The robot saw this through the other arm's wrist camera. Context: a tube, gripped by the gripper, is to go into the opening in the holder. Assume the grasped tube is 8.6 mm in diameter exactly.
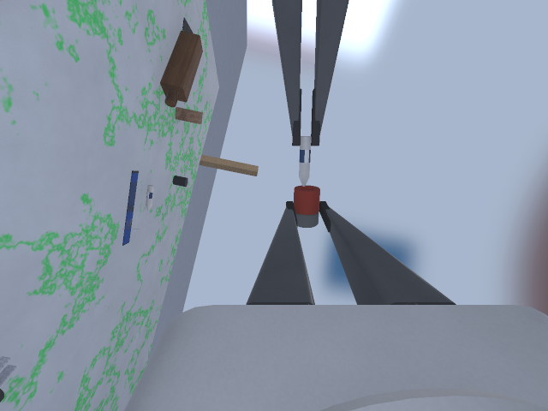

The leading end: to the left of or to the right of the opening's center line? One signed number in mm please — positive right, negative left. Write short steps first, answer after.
Leading end at (303, 186), opening at (307, 188)
Gap along the axis ≈ 0.2 mm
Pushed straight in, it lands at (303, 186)
Its miss has a component of 3.4 px left
Scale that way ≈ 1.25 px/mm
Offset = 3.4 / 1.25 = 2.7 mm
So: -2.7
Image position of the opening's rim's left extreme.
(299, 188)
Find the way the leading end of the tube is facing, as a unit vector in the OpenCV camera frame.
[0.00, 0.95, 0.32]
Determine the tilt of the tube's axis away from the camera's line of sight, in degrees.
76°
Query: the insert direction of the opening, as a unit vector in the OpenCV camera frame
[0.00, 0.95, 0.32]
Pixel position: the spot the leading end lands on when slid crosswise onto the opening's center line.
(307, 188)
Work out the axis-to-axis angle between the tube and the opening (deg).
0°
